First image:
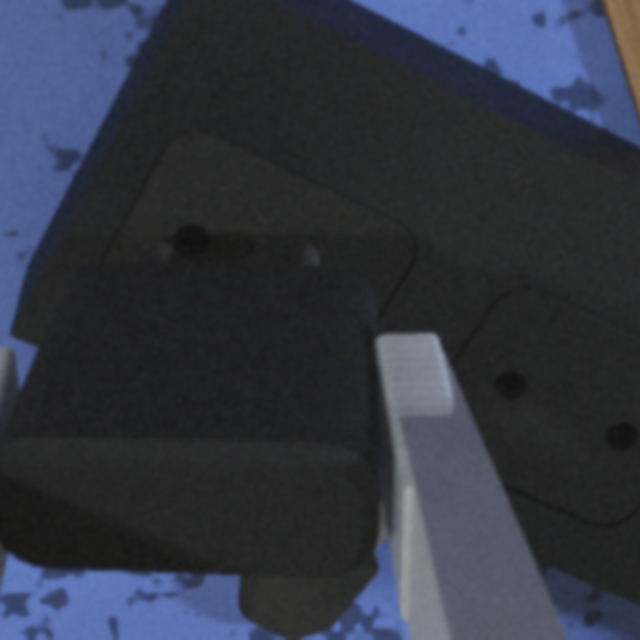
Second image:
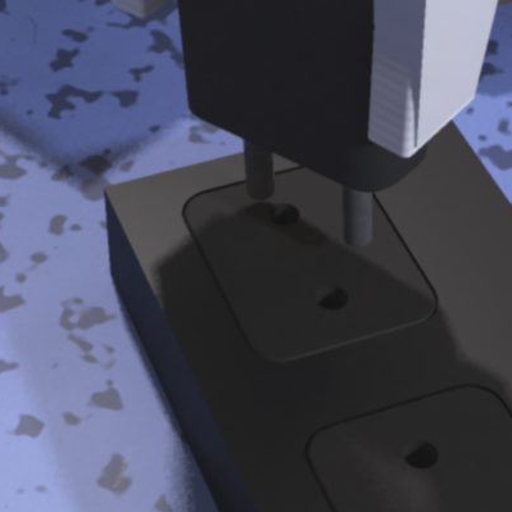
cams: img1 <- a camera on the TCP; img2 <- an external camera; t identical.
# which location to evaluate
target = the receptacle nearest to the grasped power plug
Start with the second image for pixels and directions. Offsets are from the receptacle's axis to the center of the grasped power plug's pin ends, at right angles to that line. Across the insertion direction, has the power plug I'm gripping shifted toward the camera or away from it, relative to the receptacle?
It has shifted away from the camera.
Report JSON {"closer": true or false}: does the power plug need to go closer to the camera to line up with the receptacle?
{"closer": true}
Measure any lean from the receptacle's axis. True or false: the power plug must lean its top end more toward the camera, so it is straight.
True
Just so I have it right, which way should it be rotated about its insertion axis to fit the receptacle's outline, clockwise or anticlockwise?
Clockwise
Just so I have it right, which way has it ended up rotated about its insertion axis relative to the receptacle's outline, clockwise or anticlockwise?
Anticlockwise
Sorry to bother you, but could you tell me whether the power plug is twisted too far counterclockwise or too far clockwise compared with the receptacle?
Counterclockwise
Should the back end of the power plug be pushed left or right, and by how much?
Right, 4°
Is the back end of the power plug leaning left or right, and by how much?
Left, 4°
